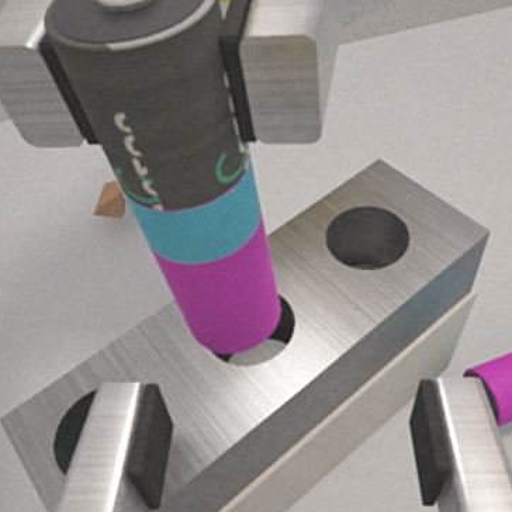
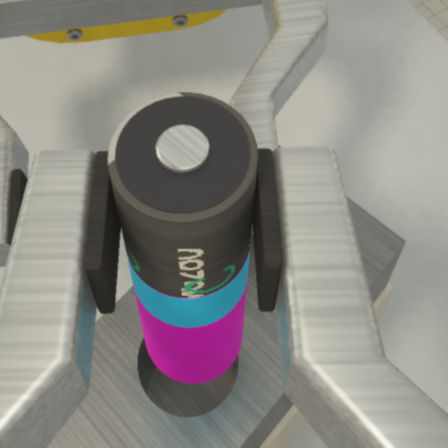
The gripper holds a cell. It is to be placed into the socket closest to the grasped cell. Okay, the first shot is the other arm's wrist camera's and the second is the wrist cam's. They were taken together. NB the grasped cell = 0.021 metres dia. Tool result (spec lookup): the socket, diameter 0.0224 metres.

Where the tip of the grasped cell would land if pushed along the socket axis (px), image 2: (194, 346)
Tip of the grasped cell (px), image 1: (234, 313)
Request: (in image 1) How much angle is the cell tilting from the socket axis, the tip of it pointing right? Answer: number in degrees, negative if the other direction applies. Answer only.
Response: 0
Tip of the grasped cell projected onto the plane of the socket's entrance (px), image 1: (241, 335)
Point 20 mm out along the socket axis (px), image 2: (184, 327)
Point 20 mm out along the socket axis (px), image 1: (235, 275)
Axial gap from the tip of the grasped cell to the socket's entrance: 9.7 mm
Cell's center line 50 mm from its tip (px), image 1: (174, 133)
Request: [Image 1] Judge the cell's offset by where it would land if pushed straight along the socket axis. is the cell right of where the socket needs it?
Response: no
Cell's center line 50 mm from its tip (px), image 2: (186, 219)
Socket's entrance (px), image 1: (249, 324)
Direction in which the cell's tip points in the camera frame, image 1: [0.09, 0.59, 0.81]
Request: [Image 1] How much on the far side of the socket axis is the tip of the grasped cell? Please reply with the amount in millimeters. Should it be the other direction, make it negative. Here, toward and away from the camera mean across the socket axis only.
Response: -2.1
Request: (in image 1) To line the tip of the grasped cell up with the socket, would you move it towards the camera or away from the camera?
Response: Away
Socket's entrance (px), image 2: (187, 360)
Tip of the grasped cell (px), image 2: (193, 330)
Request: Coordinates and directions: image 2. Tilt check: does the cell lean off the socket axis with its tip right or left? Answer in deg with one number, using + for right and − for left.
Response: 0
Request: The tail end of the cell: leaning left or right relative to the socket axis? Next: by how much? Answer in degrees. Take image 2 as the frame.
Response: 0°
